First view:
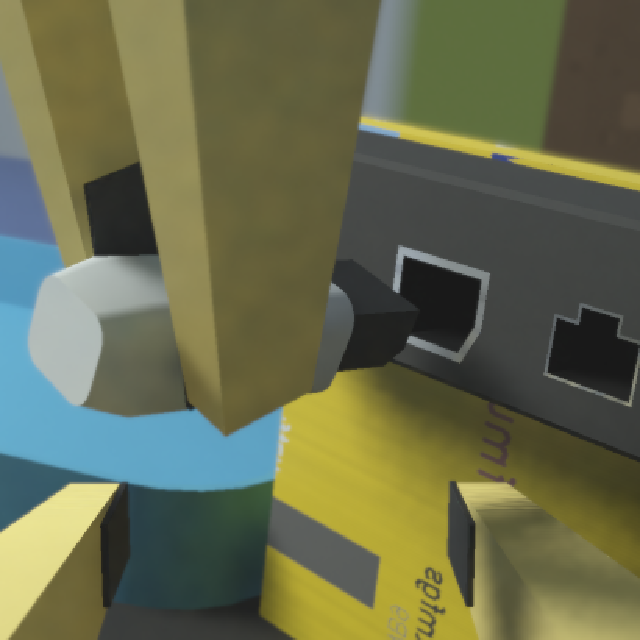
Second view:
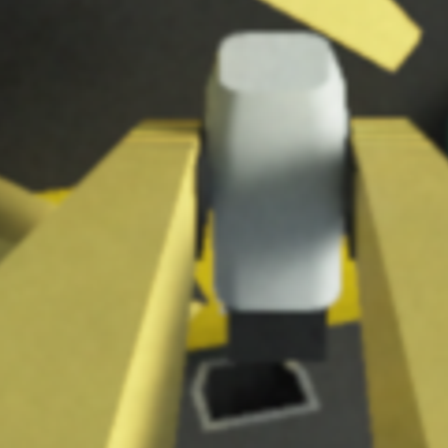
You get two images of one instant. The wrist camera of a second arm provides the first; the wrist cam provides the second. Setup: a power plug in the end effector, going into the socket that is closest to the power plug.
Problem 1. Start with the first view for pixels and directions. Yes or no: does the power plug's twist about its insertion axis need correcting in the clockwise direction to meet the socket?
No
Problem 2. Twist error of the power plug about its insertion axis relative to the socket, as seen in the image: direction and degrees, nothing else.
clockwise 15.5°
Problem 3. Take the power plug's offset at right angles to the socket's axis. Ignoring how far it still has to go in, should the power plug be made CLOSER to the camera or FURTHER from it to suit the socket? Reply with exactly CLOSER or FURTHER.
CLOSER
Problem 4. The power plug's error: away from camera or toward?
Away from the camera.
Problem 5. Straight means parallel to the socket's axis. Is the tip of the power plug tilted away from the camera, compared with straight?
Yes
